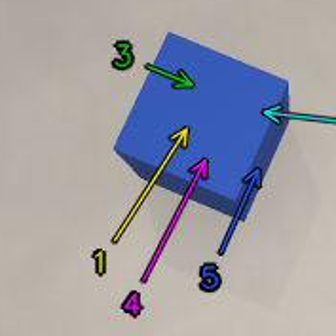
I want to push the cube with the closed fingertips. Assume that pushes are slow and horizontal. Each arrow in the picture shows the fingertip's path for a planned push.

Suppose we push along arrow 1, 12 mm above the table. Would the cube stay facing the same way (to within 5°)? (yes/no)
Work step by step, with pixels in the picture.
The push goes from [114, 241] to [186, 129].
In the picture, it goes mostly up.
The center of mass is at [209, 133]. Projected to the push's height, it's at [212, 143].
The push's line passes left of the center of mass.
Pushing up, left of the center of mass, turns it clockwise.
Answer: no
